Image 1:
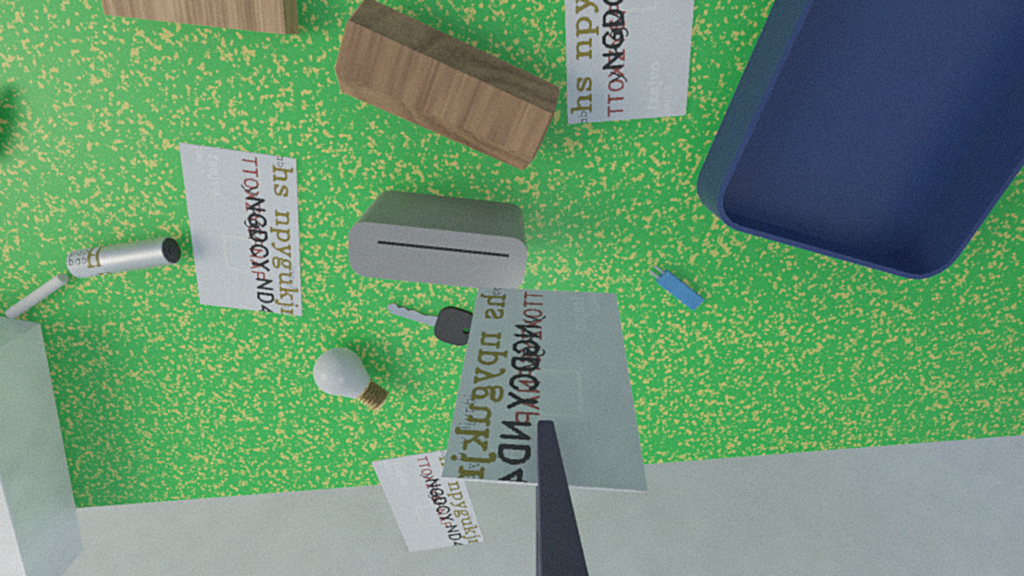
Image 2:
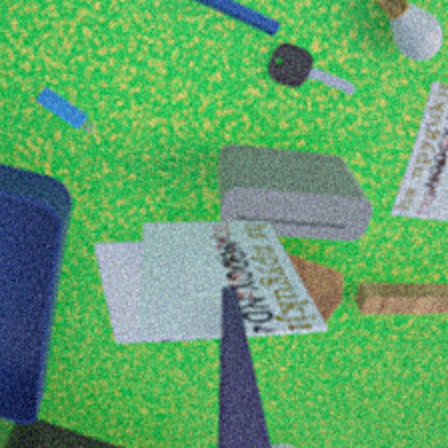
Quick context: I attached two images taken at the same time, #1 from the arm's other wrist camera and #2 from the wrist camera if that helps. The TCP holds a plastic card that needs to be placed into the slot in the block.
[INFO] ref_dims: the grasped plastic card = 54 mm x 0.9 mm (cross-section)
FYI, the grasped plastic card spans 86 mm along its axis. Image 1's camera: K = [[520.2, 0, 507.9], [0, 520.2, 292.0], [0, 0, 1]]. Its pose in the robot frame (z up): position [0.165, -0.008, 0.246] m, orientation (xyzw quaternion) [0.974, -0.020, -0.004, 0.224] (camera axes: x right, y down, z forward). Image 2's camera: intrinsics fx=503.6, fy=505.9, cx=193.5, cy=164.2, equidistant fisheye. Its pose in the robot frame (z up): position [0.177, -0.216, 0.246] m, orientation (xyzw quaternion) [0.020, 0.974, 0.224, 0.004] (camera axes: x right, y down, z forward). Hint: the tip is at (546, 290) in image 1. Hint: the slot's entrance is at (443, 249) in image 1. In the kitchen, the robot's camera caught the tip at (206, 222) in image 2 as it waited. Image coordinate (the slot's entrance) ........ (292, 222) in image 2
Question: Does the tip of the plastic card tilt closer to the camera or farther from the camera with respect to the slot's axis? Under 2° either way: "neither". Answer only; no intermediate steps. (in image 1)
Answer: closer
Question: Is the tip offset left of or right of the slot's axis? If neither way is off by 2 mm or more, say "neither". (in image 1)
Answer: right
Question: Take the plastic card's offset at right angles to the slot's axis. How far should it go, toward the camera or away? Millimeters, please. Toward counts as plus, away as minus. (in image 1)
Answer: +8.2 mm
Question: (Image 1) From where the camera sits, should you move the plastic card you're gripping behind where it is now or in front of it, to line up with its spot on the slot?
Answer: In front
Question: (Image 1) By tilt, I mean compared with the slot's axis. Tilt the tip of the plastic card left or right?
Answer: Left
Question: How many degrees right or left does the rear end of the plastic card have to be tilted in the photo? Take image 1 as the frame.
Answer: 3.3° right.
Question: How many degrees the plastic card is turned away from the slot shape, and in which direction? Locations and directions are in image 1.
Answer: 5.6° counterclockwise
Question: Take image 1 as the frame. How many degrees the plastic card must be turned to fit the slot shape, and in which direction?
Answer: 5.6° clockwise
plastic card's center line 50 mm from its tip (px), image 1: (545, 384)
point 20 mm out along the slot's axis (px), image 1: (437, 268)
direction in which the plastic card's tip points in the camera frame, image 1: [0.07, -0.60, 0.80]
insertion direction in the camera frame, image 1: [0.00, -0.44, 0.90]
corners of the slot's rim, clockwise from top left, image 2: (238, 216), (343, 225), (343, 228), (238, 219)
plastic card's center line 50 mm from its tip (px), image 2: (220, 276)
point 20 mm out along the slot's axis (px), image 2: (299, 246)
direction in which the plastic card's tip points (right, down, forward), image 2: [-0.07, -0.26, 0.96]
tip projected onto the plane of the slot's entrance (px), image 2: (205, 203)
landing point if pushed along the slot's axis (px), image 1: (544, 273)
